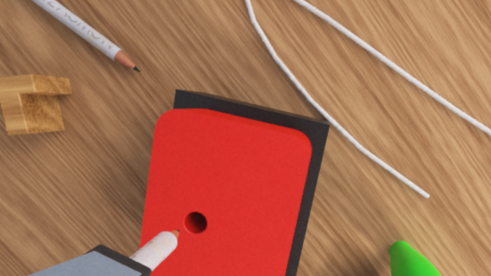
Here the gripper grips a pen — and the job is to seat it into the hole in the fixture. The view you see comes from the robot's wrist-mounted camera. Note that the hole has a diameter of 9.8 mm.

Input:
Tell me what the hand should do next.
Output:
Move the pen 2 mm right and 1 mm down in the image. Then push it straight in.
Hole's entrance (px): (195, 223)
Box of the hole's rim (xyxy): [184, 212, 206, 233]
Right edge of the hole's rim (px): (206, 223)
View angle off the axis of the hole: 21°
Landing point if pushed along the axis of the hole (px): (191, 220)
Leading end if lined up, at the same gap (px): (183, 233)
